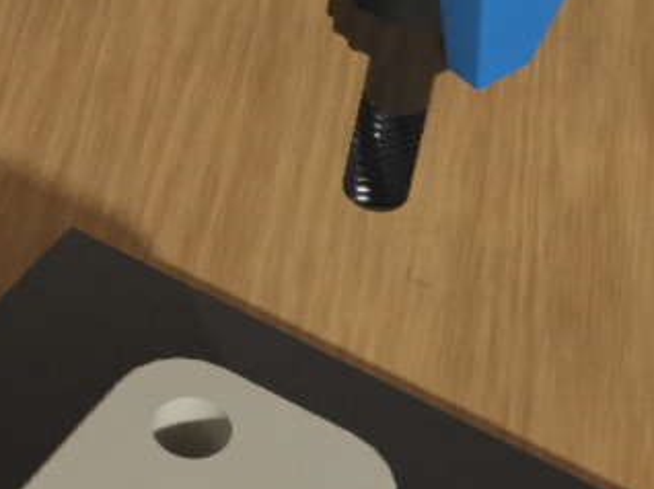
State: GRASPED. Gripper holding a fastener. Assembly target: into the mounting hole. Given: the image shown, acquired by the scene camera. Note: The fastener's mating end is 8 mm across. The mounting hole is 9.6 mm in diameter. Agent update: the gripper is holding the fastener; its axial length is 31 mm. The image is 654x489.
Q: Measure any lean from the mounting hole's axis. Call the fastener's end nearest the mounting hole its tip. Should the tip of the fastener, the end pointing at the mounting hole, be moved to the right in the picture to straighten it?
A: Yes

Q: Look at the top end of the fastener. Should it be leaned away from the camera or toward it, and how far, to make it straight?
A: Toward the camera, 2 degrees

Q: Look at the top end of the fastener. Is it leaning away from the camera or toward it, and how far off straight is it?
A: Away from the camera, 2 degrees

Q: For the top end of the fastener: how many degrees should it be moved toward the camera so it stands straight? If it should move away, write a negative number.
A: +2°

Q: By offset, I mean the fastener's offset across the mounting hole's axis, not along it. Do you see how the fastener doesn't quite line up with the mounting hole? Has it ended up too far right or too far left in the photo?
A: It's ended up too far right.

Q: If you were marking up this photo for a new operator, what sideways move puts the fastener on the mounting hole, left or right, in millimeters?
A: Left, 17.7 mm

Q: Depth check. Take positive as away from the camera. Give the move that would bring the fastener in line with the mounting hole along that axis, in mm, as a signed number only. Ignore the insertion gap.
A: -17.1

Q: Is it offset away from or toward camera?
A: Away

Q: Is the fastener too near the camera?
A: No
